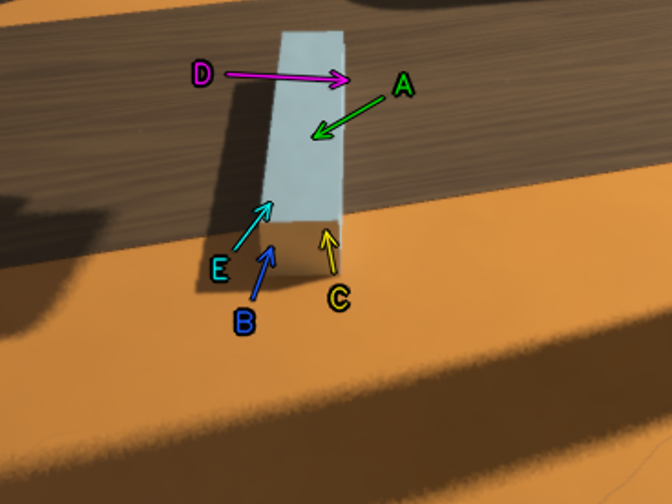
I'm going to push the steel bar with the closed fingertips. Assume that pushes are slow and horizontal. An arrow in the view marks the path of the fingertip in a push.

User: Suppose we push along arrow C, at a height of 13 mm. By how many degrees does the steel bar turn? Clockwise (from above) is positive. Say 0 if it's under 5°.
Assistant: 0
